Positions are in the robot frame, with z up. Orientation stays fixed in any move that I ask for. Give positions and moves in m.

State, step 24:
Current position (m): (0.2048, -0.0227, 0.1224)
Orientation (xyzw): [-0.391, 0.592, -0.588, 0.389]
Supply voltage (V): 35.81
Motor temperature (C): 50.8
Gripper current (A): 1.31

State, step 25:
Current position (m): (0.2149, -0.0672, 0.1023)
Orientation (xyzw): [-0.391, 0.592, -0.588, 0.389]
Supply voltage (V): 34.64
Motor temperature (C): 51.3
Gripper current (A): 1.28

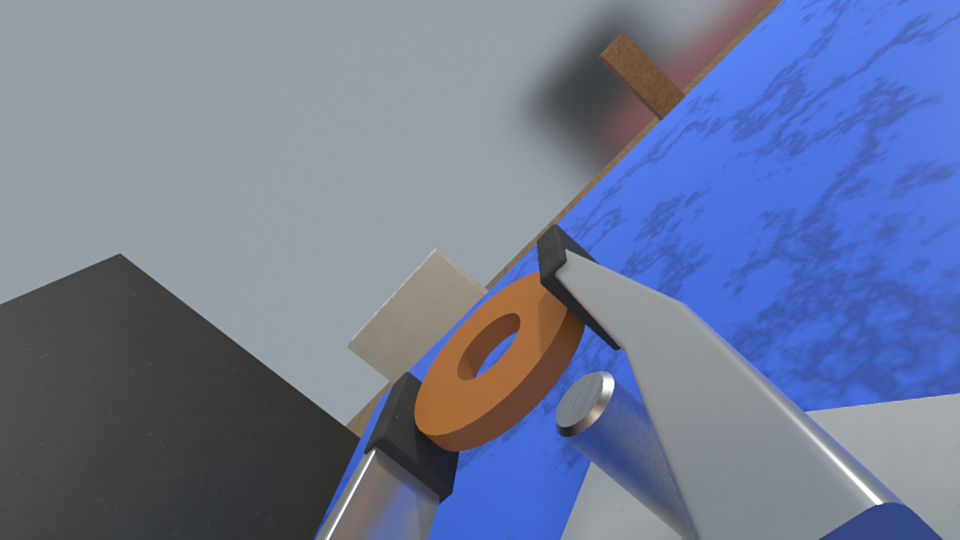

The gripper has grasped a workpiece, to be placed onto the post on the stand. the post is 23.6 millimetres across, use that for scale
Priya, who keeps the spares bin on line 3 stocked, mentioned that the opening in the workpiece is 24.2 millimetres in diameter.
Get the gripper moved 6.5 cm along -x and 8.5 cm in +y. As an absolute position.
(0.1499, 0.0178, 0.1023)

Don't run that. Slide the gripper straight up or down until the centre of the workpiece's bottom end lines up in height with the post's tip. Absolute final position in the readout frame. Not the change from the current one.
(0.2149, -0.0672, 0.0765)
